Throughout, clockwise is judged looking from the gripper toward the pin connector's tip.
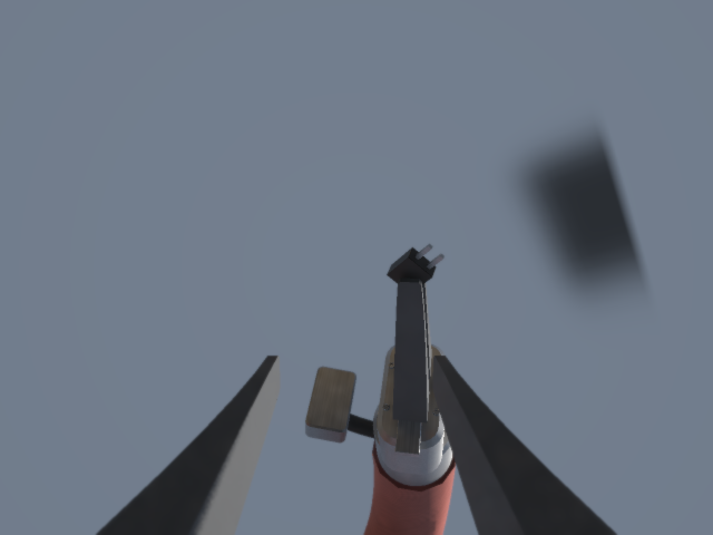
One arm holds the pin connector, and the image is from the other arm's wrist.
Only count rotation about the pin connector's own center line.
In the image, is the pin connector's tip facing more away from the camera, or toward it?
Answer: toward

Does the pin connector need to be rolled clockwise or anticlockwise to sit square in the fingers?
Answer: clockwise
